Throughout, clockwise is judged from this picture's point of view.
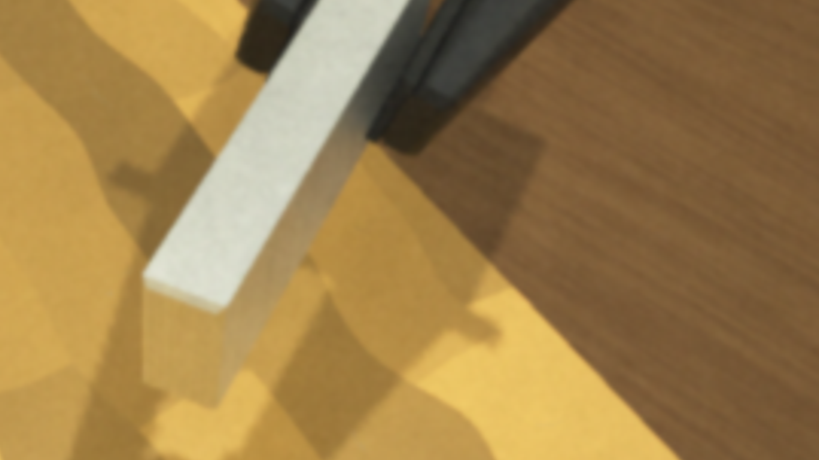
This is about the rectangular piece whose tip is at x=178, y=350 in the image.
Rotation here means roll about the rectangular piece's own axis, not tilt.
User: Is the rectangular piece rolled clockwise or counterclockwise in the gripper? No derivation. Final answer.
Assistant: Counterclockwise
